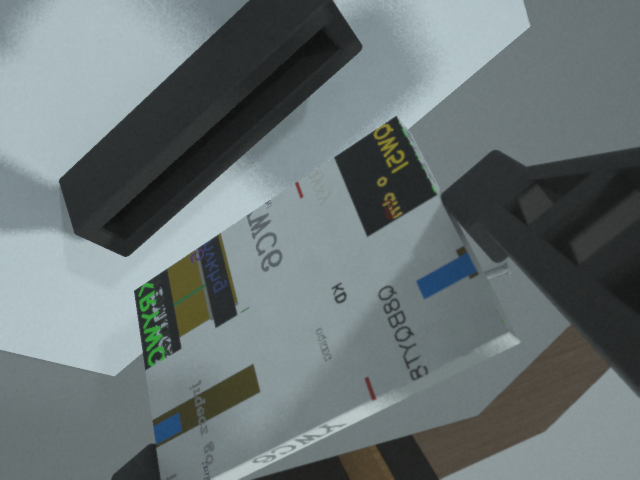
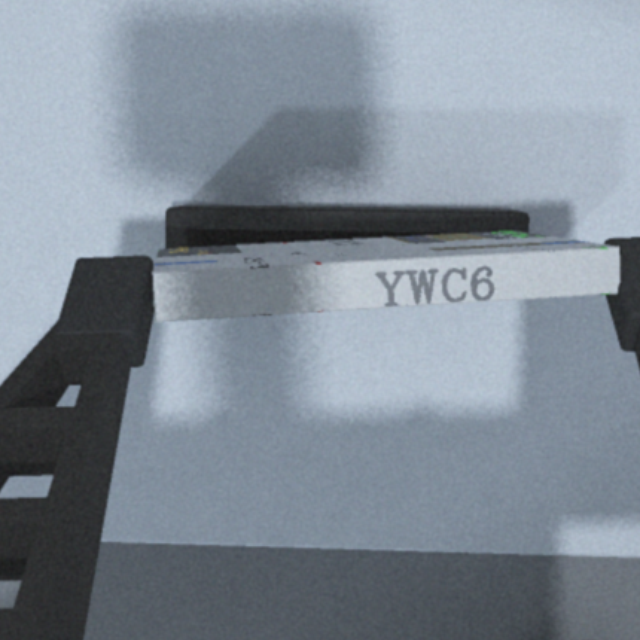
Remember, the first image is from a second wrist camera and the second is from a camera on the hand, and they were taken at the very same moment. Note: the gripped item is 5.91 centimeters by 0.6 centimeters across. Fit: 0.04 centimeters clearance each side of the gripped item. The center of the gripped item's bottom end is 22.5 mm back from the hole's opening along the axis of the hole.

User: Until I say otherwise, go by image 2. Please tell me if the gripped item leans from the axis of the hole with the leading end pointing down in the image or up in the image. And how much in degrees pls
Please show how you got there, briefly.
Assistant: Leading end at (342, 258)
30 mm back along its center line: (380, 276)
If it were straight, that would be at (335, 277)
The difference has a component of 0.8 px up in the image
At about 7.5 px/mm, that's 0.8 / 7.5 = 0.1 mm
Its rear end leans asin(0.1 / 30) = 0° that way
Final answer: 0 deg

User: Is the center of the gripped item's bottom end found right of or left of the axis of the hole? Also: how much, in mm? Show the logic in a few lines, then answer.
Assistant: Leading end at (342, 258), hole at (345, 249)
Gap along the axis ≈ 22.5 mm
Pushed straight in, it lands at (346, 248)
Its miss has a component of 0.8 px right
Scale that way ≈ 5.36 px/mm
Offset = 0.8 / 5.36 = 0.1 mm
Final answer: right, 0.1 mm

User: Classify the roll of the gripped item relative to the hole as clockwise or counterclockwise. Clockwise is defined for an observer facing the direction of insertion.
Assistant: counterclockwise

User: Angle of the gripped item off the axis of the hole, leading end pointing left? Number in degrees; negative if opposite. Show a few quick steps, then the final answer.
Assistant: Leading end at (342, 258)
30 mm back along its center line: (380, 276)
If it were straight, that would be at (335, 277)
The difference has a component of 44.7 px right
At about 7.52 px/mm, that's 44.7 / 7.52 = 5.9 mm
Its rear end leans asin(5.9 / 30) = 11° that way, so its leading end points left
Final answer: 11

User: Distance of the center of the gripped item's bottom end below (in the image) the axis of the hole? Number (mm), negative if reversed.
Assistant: -0.3

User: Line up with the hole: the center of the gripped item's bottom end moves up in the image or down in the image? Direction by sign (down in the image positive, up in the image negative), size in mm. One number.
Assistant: 0.3
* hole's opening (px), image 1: (219, 141)
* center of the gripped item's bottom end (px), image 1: (263, 216)
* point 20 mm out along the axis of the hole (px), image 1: (257, 206)
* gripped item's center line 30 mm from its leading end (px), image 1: (309, 370)
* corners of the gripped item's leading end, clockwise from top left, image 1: (133, 289), (395, 114), (410, 132), (156, 298)
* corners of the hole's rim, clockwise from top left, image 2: (186, 228), (507, 233), (506, 270), (186, 265)
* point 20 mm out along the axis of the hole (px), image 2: (342, 258)
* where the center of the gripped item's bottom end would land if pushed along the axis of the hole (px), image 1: (219, 142)
